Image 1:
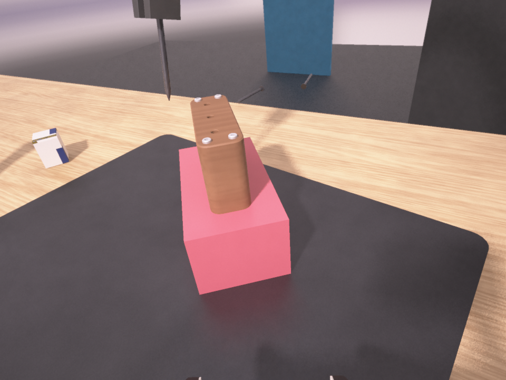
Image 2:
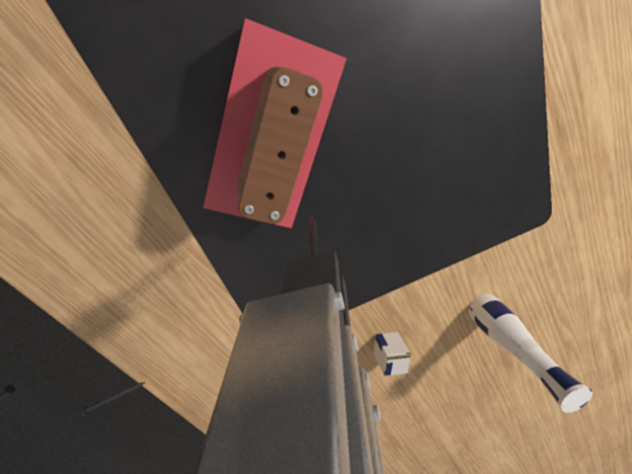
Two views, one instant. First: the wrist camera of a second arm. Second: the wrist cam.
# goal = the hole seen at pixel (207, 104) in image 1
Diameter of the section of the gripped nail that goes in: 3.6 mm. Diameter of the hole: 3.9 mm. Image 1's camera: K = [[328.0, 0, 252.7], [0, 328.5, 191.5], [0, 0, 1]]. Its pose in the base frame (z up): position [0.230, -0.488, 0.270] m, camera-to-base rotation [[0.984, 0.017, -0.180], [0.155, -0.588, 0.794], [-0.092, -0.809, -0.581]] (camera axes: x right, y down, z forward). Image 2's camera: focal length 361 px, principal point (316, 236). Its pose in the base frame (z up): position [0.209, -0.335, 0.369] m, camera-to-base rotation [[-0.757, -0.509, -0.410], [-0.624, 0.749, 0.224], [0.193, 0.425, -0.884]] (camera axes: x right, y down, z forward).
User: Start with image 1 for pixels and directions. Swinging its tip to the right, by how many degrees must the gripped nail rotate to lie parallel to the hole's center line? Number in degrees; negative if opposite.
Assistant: 7

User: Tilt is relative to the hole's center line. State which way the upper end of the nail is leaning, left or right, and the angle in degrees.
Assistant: Right, 7 degrees

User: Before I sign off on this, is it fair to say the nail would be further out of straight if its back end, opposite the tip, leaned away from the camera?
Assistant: Yes

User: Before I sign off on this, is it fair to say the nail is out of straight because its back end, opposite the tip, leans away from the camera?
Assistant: Yes

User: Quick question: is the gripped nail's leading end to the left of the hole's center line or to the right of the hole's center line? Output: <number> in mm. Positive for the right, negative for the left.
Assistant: -22.6

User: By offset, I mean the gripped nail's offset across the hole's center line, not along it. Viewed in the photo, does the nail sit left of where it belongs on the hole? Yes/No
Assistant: Yes

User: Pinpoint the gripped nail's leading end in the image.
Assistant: (169, 100)

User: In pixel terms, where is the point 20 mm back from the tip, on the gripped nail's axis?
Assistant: (165, 66)

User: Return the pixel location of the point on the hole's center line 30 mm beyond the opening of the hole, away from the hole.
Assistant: (198, 54)

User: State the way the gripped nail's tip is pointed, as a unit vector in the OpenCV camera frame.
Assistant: [0.01, 0.90, 0.43]

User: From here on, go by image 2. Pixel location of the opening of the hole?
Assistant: (269, 196)

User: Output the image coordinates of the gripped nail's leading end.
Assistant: (311, 216)

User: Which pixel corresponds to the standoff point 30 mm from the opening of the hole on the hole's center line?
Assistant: (275, 219)

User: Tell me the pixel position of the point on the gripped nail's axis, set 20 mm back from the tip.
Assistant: (313, 237)

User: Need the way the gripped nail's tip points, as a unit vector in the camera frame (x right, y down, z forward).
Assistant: [-0.04, -0.53, 0.85]

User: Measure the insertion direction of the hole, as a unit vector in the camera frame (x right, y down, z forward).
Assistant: [-0.19, -0.43, 0.88]

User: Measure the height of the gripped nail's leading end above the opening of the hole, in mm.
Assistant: 4.8

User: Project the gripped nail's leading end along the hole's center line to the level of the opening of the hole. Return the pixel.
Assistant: (310, 213)

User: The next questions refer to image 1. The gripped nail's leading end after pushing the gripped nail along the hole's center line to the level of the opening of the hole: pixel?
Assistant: (171, 108)
